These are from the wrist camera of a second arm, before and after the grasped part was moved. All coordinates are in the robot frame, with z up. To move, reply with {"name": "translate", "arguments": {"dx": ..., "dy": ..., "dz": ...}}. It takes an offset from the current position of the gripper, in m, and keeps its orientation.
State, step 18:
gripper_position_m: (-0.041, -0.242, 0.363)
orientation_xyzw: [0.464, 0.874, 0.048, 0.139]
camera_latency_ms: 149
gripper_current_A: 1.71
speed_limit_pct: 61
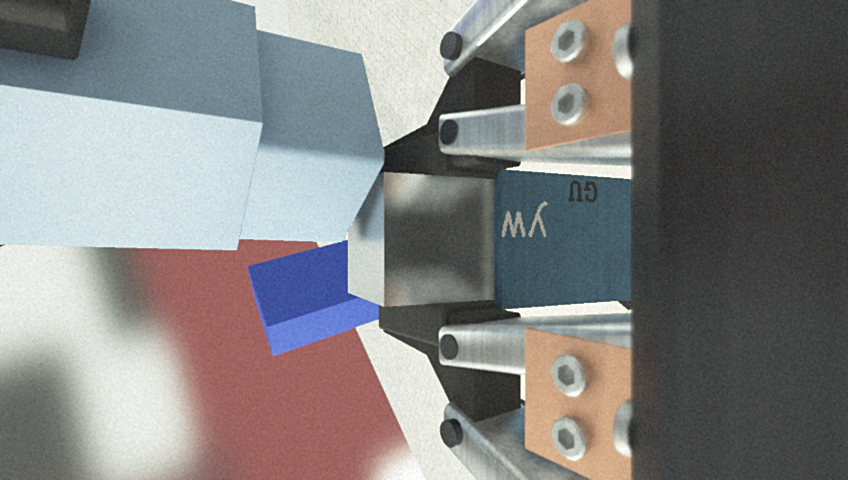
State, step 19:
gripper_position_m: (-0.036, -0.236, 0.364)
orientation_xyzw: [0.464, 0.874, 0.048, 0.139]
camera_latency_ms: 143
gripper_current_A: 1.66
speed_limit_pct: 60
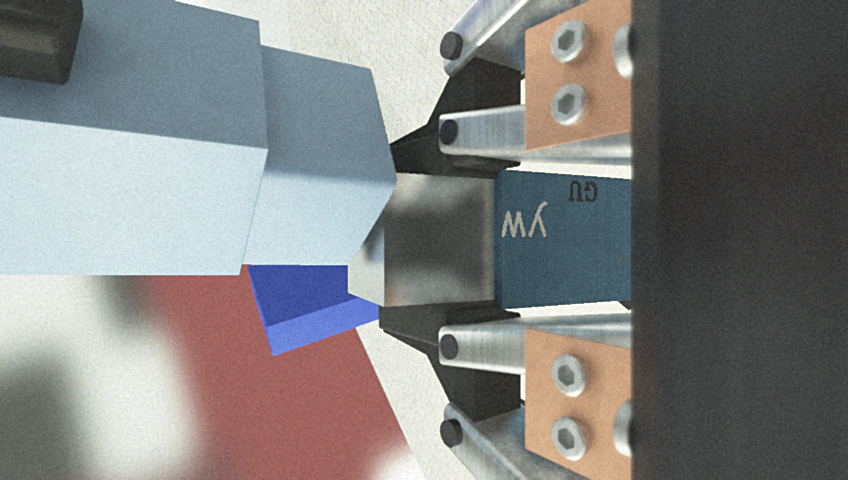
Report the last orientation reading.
[0.464, 0.874, 0.048, 0.139]

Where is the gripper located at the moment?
(-0.036, -0.236, 0.364)

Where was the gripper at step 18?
(-0.041, -0.242, 0.363)
